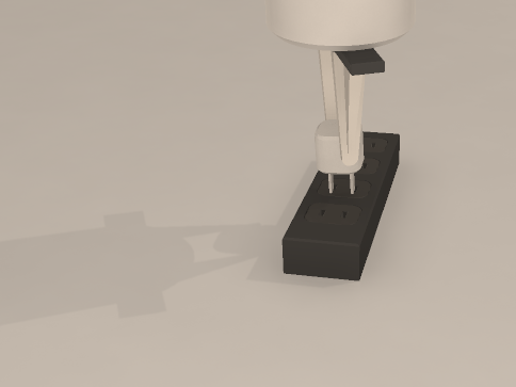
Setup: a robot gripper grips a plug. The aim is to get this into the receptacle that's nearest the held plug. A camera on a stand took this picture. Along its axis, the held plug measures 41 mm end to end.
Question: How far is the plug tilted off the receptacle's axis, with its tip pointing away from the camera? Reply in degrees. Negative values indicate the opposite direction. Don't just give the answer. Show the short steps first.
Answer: Tip at (342, 191)
30 mm back along its center line: (339, 145)
If it were straight, that would be at (341, 144)
The difference has a component of 0.9 px nearer to the camera
At about 0.69 px/mm, that's 0.9 / 0.69 = 1.3 mm
Its tail end leans asin(1.3 / 30) = 2° that way, so its tip points further from the camera
=> 2

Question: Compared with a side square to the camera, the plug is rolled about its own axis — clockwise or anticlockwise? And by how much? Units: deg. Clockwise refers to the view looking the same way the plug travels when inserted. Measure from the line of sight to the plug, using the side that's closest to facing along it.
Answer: Clockwise, 11°

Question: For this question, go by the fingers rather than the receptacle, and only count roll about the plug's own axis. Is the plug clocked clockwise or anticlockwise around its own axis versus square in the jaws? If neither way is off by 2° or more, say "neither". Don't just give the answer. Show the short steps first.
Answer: Across its tip, its midline runs from (330, 191) to (354, 191)
Square in the fingers, that would run from (330, 193) to (353, 189)
So it's rolled about 24° clockwise
=> Clockwise

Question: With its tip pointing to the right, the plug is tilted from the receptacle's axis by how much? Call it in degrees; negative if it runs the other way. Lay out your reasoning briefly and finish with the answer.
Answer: Tip at (342, 191)
30 mm back along its center line: (339, 145)
If it were straight, that would be at (341, 144)
The difference has a component of 2.5 px to the left
At about 1.74 px/mm, that's 2.5 / 1.74 = 1.4 mm
Its tail end leans asin(1.4 / 30) = 3° that way, so its tip points to the right
=> 3

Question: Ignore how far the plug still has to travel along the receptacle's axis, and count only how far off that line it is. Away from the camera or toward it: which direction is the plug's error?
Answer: Toward the camera.

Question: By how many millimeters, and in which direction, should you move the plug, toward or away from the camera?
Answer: 7.3 mm away from the camera
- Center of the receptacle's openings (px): (344, 187)
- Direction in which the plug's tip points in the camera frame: [0.06, 0.88, 0.48]
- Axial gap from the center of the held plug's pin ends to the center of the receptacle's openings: 1.2 mm
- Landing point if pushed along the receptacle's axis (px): (342, 193)
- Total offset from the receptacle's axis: 7.4 mm
